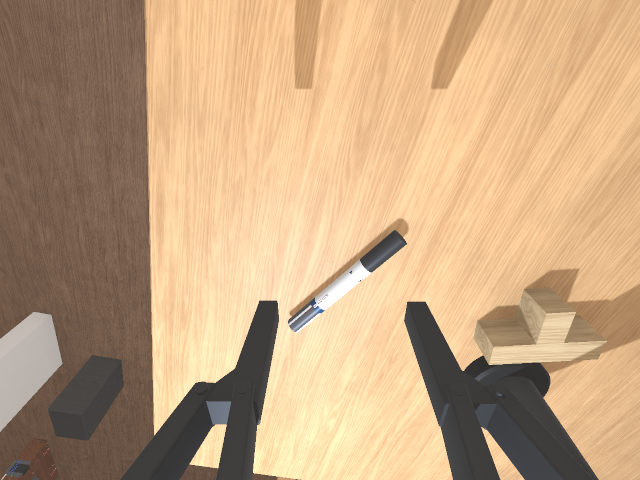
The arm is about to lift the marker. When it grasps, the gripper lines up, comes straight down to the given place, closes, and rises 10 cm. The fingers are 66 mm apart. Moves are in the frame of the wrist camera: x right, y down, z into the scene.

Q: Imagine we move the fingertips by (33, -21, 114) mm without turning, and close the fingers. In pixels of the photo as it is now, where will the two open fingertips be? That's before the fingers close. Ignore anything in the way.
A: (332, 257) and (406, 257)

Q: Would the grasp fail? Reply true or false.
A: false

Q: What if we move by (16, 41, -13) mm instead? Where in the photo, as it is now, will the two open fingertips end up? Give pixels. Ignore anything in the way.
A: (308, 403) and (446, 405)

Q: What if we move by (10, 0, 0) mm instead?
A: (296, 310) and (424, 311)

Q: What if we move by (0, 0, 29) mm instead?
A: (284, 299) and (392, 300)

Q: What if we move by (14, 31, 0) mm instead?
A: (305, 370) and (432, 371)
